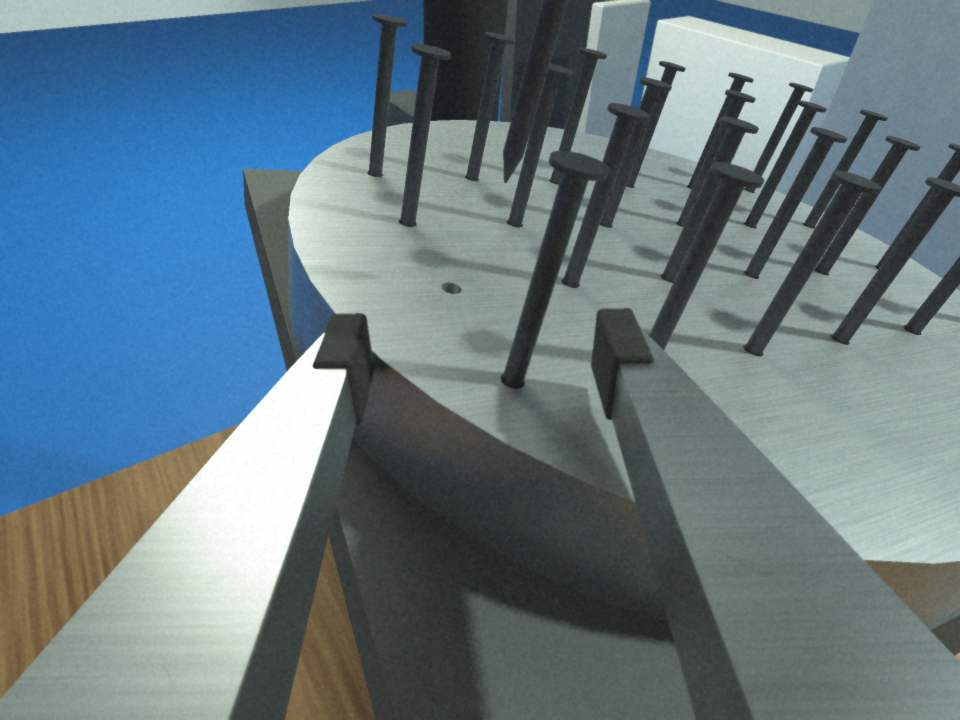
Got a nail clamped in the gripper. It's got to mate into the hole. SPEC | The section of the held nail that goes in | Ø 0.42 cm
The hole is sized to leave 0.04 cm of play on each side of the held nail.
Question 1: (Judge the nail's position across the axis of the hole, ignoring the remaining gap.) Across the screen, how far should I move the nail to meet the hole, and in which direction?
6.7 mm to the left
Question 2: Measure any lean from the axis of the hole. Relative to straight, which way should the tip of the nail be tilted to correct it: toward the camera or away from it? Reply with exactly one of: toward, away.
toward
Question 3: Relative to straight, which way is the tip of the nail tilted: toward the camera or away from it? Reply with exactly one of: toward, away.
away
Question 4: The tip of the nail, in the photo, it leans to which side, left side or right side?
left
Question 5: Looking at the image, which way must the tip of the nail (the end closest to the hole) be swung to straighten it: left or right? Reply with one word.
right
